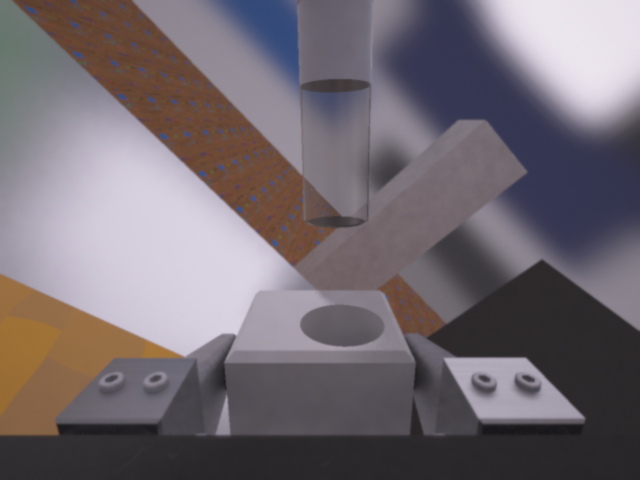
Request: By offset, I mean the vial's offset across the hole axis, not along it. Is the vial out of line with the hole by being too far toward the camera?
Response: No
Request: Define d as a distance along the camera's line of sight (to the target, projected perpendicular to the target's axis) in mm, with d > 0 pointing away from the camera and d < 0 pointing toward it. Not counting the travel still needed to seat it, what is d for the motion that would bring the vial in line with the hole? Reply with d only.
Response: -32.7
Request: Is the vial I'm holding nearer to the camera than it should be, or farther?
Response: It's farther than it should be.
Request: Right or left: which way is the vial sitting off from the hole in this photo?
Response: left
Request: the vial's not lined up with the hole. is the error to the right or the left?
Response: to the left
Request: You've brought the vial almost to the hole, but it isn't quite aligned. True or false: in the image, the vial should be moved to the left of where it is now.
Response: False
